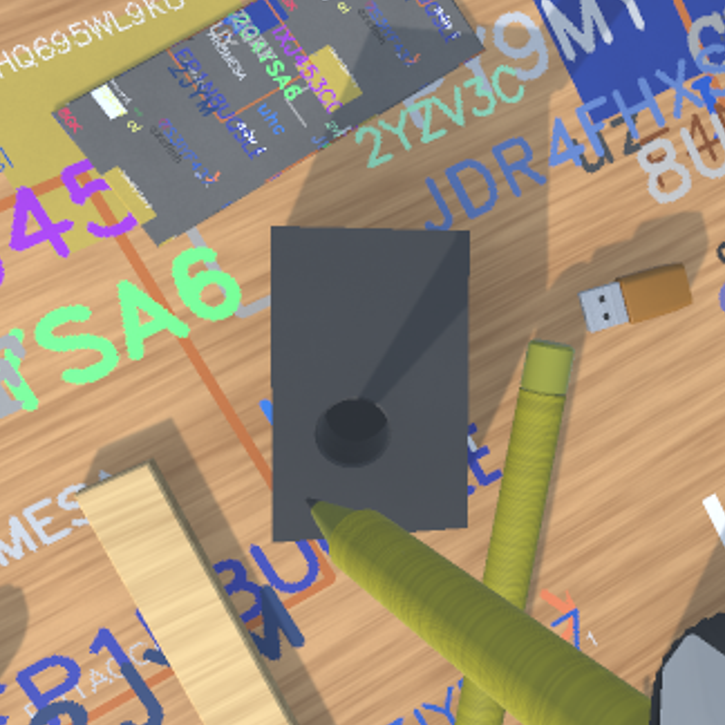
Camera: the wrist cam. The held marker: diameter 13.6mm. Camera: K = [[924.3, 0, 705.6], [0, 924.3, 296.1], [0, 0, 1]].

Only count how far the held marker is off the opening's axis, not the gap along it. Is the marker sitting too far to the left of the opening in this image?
Yes

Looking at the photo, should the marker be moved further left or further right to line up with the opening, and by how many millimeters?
Further right, 10 mm

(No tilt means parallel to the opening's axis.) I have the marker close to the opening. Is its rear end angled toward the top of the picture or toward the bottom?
Bottom

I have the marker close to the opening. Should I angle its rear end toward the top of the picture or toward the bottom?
Top

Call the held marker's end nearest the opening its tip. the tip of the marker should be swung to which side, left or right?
right

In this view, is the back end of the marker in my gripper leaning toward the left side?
No

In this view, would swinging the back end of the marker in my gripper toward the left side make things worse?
No

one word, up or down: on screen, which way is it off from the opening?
down

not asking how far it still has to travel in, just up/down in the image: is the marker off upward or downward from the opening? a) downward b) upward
a

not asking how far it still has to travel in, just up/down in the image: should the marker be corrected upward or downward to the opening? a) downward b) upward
b
